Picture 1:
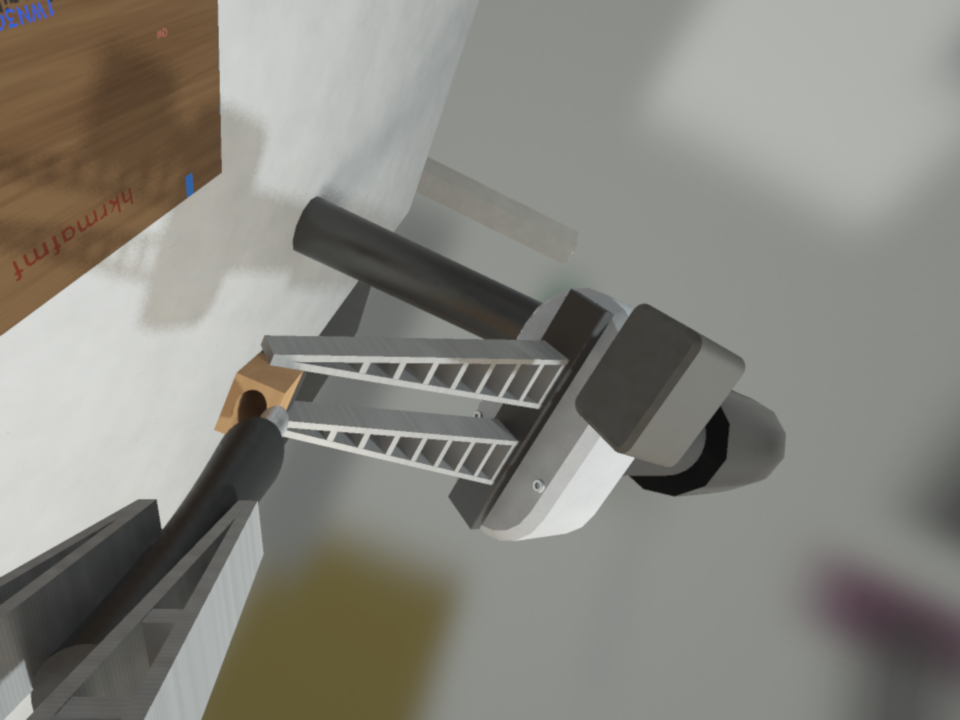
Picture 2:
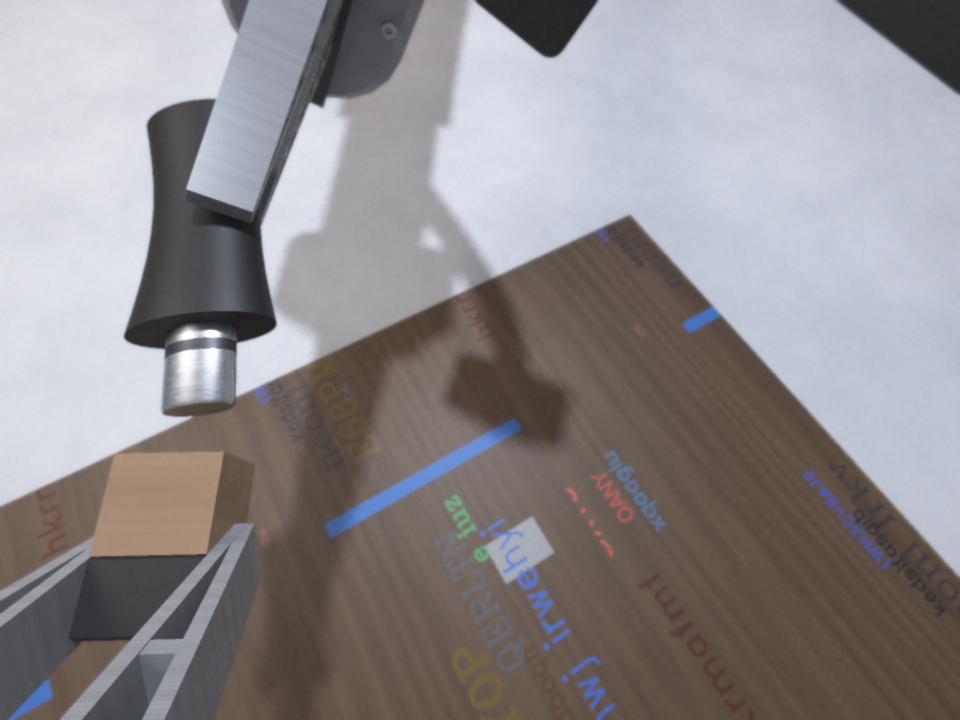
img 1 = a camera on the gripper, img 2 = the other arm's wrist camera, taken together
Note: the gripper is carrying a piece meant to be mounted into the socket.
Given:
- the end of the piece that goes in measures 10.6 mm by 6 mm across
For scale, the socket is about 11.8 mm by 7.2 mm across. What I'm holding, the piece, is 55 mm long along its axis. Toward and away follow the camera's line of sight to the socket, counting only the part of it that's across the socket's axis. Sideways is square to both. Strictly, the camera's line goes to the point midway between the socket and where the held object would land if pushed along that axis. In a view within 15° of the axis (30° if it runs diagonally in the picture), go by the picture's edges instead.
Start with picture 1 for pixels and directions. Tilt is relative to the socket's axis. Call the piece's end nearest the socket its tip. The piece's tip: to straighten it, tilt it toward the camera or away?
Away, by 8°.
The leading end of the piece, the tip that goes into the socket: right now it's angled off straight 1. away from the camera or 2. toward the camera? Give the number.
2
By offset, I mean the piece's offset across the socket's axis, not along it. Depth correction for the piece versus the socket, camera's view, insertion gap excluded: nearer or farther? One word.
farther
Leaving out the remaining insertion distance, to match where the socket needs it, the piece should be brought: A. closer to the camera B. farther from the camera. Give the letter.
B
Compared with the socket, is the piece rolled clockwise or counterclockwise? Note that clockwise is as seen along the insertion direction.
Clockwise
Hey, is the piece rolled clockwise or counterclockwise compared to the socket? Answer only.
Clockwise
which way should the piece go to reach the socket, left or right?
left
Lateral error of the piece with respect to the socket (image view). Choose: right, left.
Right
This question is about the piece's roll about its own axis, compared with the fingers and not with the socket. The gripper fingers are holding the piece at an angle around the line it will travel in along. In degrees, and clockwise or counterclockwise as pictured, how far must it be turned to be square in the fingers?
29 degrees, counterclockwise
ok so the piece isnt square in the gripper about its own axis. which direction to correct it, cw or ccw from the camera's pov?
ccw
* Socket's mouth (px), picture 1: [249, 411]
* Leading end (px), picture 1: [273, 423]
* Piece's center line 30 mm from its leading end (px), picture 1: [201, 531]
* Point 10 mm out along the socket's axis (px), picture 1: [230, 433]
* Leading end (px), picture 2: [198, 409]
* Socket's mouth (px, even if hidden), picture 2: [189, 459]
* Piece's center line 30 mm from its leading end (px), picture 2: [206, 239]
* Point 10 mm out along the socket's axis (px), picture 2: [201, 397]
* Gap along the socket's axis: 6 mm
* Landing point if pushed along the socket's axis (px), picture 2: [190, 450]
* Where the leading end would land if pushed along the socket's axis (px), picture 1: [282, 410]
